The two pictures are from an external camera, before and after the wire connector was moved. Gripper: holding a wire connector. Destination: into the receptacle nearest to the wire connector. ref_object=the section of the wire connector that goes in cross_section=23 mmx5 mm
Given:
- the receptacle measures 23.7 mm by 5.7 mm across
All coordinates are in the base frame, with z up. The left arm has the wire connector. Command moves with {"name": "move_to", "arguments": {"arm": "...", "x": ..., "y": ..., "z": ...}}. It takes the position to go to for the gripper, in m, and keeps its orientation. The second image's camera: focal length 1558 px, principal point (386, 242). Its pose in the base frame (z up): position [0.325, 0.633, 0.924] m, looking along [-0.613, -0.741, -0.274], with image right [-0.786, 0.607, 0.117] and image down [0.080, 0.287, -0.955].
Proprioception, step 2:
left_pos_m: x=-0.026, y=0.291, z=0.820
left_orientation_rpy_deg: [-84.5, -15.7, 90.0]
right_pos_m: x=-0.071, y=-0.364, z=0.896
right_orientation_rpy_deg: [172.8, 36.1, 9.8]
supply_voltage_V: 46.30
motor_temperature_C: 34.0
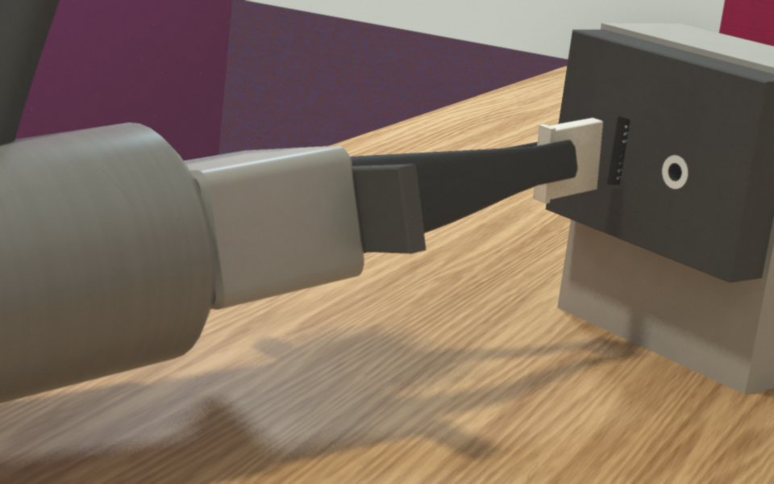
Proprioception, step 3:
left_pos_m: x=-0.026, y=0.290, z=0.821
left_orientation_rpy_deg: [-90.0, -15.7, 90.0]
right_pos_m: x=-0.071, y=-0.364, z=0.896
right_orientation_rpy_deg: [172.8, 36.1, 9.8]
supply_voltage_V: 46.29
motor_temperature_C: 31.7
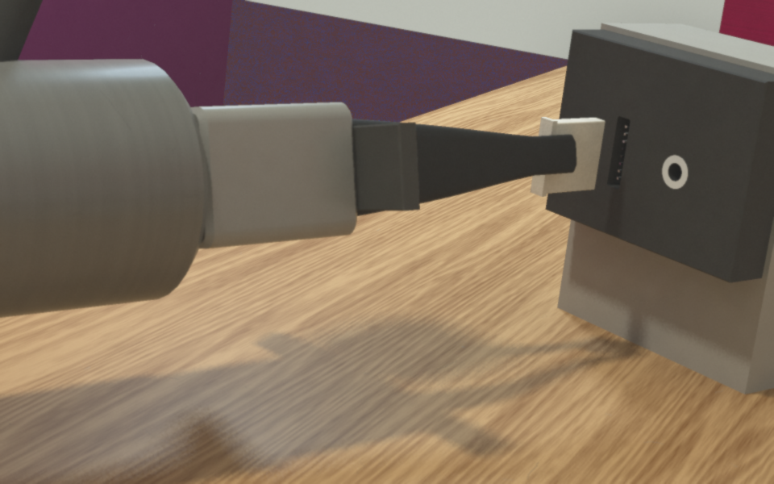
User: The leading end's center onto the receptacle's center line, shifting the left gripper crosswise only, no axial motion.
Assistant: {"name": "move_to", "arguments": {"arm": "left", "x": -0.026, "y": 0.290, "z": 0.821}}

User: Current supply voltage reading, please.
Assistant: 46.29 V
